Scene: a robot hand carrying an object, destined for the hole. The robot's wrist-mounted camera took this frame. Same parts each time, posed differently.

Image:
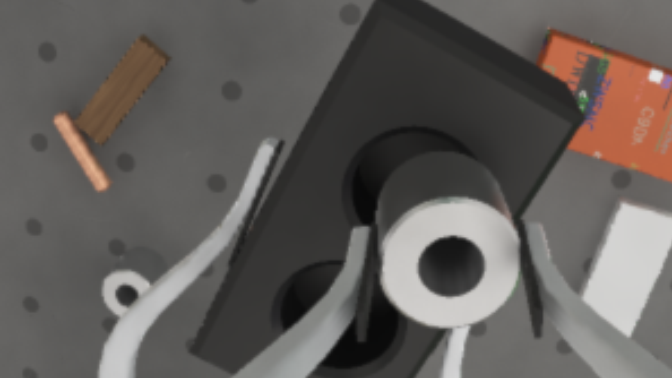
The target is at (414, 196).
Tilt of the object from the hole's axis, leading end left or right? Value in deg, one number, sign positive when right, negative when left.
-4.0
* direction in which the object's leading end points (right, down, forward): [-0.06, -0.36, 0.93]

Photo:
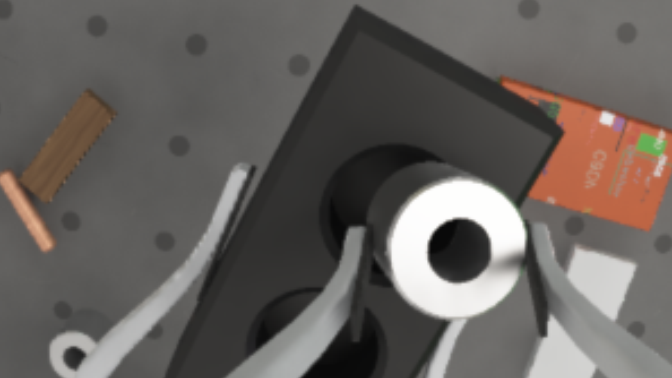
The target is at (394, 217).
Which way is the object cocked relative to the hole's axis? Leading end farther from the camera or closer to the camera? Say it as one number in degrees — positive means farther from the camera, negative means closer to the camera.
6.3
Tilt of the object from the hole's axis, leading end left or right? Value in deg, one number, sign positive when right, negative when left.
-8.6
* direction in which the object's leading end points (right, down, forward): [-0.21, -0.14, 0.97]

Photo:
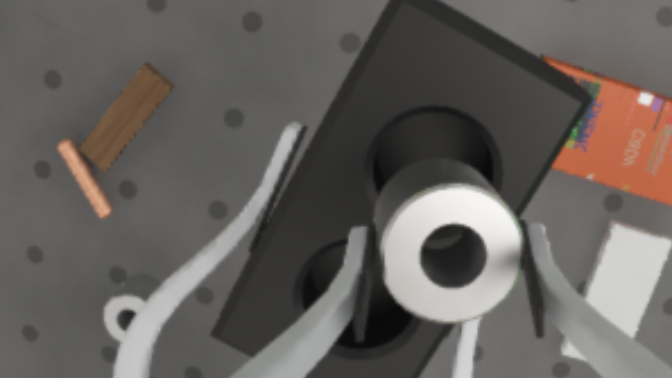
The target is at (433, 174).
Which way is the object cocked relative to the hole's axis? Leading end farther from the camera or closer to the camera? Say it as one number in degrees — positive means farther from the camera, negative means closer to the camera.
3.6
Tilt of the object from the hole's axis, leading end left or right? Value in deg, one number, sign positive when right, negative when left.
-5.2
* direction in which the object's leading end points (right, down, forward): [-0.11, -0.22, 0.97]

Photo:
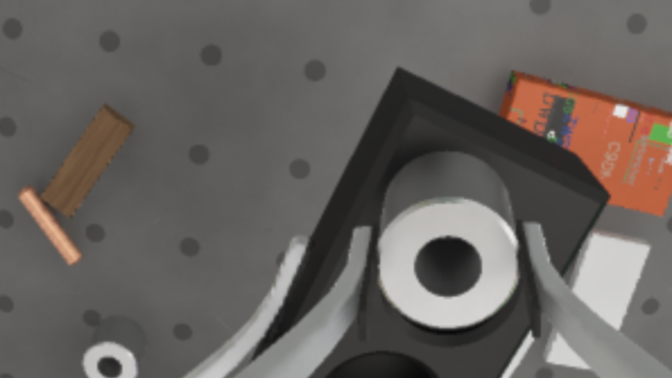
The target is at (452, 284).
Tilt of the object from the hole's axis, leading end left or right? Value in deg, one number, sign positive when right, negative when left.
6.5
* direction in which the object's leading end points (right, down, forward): [0.01, -0.36, 0.93]

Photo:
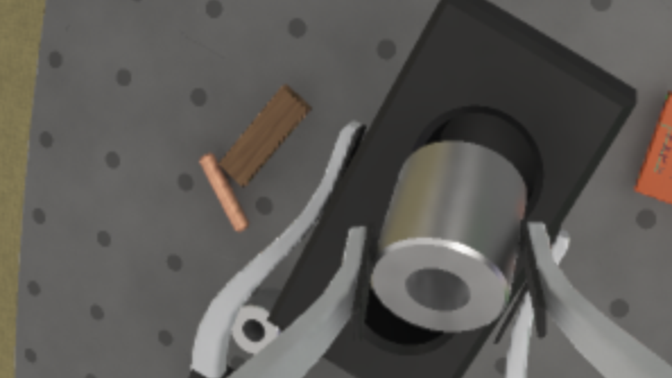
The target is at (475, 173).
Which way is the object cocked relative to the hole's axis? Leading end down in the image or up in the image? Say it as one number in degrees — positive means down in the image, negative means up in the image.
-31.6
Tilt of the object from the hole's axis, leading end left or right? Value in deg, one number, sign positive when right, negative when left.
0.5
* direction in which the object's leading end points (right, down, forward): [0.19, -0.70, 0.69]
